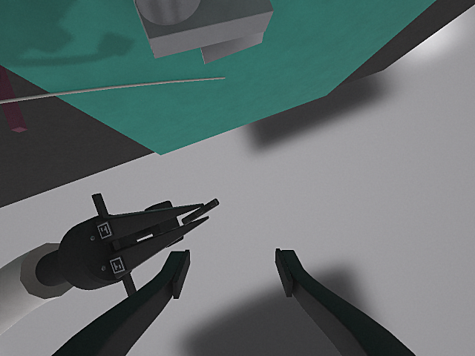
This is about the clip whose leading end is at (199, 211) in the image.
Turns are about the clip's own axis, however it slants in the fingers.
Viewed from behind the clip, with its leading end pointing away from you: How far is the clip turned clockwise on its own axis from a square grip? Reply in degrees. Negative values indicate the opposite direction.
+10
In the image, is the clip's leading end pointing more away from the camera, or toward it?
Toward
